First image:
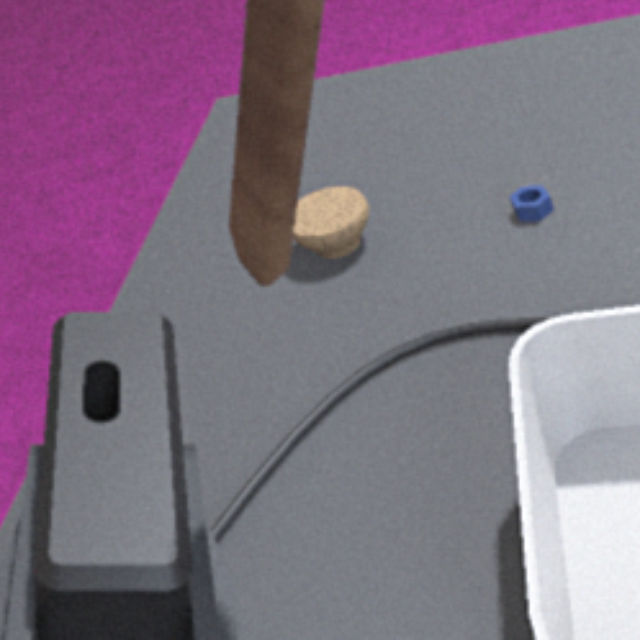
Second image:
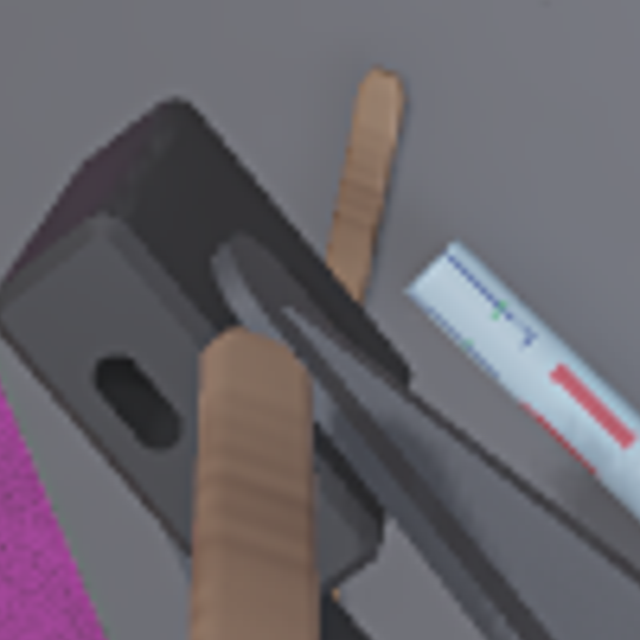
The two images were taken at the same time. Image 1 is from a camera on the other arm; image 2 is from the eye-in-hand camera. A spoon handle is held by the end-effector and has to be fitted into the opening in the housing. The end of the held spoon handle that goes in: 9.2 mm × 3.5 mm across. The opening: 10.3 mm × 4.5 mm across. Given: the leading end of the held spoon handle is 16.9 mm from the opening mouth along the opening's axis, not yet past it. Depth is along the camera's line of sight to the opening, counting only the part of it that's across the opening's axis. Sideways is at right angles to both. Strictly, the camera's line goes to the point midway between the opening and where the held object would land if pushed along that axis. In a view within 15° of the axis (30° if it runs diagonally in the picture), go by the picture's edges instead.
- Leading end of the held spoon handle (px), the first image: (255, 268)
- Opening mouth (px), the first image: (101, 390)
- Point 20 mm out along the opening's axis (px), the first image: (100, 252)
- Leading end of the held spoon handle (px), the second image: (257, 346)
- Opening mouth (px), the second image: (138, 402)
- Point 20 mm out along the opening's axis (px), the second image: (97, 492)
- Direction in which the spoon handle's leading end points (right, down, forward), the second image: [-0.02, -0.36, 0.93]
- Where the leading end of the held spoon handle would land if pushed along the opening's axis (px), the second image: (280, 279)
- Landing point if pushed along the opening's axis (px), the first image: (247, 383)
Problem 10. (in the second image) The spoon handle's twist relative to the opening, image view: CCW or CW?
CCW
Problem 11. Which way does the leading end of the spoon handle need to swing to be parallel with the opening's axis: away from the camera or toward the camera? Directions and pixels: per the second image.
Away
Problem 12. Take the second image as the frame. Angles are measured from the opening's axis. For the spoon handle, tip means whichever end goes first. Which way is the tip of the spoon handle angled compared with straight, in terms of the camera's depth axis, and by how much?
Toward the camera, 5.9°
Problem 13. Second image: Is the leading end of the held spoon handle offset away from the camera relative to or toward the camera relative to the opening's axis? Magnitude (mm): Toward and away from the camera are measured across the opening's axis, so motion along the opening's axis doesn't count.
15.8 mm toward
